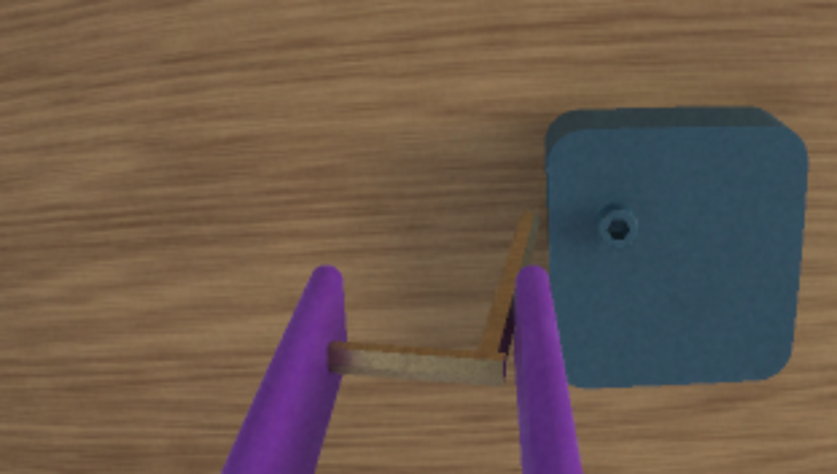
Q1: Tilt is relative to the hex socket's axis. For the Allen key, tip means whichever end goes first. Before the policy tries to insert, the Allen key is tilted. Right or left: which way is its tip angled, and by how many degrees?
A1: Right, 5 degrees
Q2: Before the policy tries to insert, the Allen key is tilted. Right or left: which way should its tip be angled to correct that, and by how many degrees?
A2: Left, 5 degrees
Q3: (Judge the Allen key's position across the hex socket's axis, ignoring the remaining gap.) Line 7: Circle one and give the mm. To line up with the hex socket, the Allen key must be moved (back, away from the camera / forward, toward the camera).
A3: Back, away from the camera, 9.5 mm
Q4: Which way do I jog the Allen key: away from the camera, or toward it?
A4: away
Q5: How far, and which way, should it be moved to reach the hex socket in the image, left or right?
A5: 20.2 mm right
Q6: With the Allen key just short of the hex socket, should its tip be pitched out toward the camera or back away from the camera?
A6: Out toward the camera
